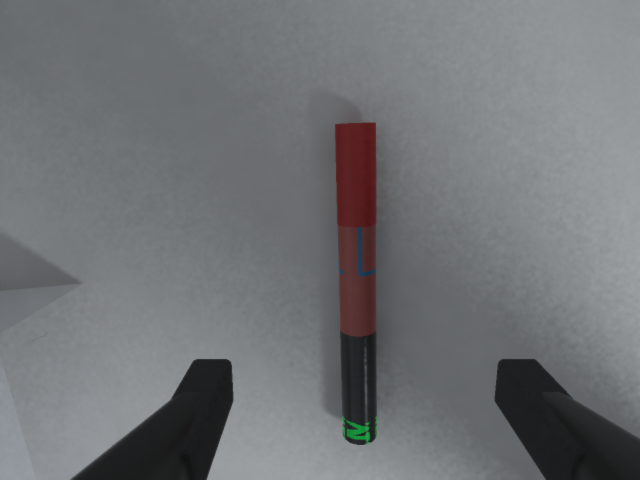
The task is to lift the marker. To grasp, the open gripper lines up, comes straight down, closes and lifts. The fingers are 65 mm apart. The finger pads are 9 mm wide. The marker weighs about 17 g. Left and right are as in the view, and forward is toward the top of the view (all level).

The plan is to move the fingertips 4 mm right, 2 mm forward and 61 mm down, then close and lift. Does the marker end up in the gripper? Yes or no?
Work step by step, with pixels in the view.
Open fingertips: (276, 290) and (445, 289)
Their height above the table: 27 mm
Way in: clear.
Between the pads: nothing. They close 11 mm short of it.
Answer: No

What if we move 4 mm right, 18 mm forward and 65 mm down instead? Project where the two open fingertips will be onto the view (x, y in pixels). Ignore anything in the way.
(274, 246) and (443, 245)
